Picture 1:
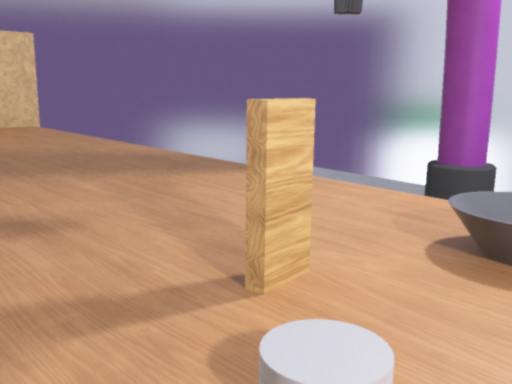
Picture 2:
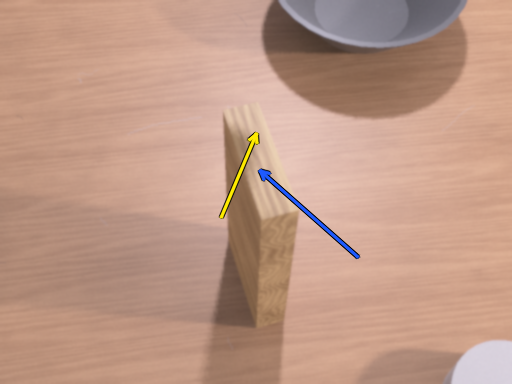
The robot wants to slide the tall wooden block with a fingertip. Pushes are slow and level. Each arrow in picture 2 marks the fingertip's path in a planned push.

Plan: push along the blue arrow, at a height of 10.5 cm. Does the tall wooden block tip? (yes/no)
yes
